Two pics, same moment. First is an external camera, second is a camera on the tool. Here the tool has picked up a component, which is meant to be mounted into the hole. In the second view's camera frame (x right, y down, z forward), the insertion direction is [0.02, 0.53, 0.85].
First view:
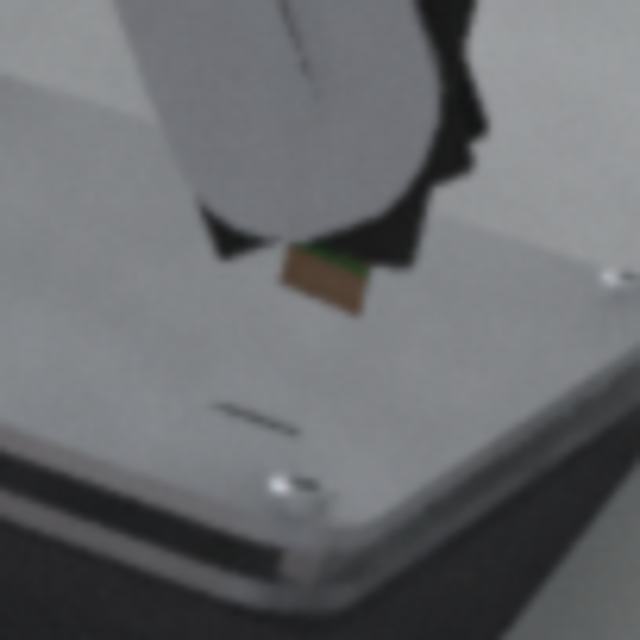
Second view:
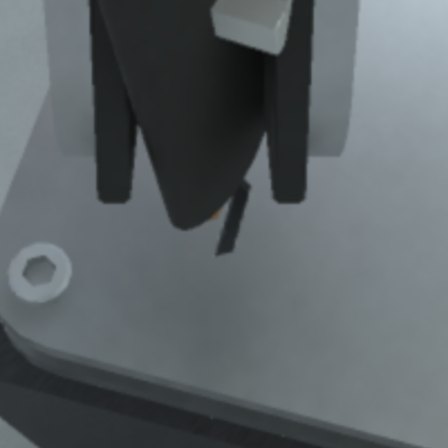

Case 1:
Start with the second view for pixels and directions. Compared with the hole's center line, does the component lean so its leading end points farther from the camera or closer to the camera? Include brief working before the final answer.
Leading end at (227, 184)
20 mm back along its center line: (192, 35)
If it were straight, that would be at (226, 43)
The difference has a component of 9.6 px farther from the camera
At about 13.14 px/mm, that's 9.6 / 13.14 = 0.7 mm
Its tail end leans asin(0.7 / 20) = 2° that way, so its leading end points closer to the camera
So: Closer
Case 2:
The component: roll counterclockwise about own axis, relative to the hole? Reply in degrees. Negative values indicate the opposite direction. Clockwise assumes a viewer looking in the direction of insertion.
-10
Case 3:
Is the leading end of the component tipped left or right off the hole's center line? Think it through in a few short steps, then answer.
Leading end at (227, 184)
20 mm back along its center line: (192, 35)
If it were straight, that would be at (226, 43)
The difference has a component of 34.3 px left
At about 15.68 px/mm, that's 34.3 / 15.68 = 2.2 mm
Its tail end leans asin(2.2 / 20) = 6° that way, so its leading end points right
So: Right
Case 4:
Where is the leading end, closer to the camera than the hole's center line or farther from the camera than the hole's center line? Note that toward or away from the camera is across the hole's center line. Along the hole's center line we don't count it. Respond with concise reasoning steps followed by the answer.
The second view: leading end at (227, 184), hole at (234, 215)
The first view: leading end at (323, 299), hole at (258, 419)
Let g be the gap along the axis, d the offset away from the second view's camera, and s the offset to the right in the second view
s ≈ -0.6 mm
In the second view it looks 2.4 mm out along the axis: 0.42 g + 0.91 d + 0.01 s = 2.4
In the first view it looks 10.0 mm out along the axis: 0.95 g + 0.02 d + 0.33 s = 10.0
Solving: g = 10.8 mm, d = -2.3 mm
So: Closer
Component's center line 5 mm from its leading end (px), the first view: (336, 240)
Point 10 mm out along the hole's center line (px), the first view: (290, 300)
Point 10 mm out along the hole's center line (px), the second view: (234, 161)
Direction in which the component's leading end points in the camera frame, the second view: [0.13, 0.56, 0.82]
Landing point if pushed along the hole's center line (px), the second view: (227, 242)
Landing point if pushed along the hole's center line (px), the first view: (287, 429)
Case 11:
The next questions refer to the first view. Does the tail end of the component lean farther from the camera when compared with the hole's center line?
No
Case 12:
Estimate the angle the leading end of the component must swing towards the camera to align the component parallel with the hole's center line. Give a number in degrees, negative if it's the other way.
6
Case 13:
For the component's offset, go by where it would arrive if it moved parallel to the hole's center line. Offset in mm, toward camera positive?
0.8 mm
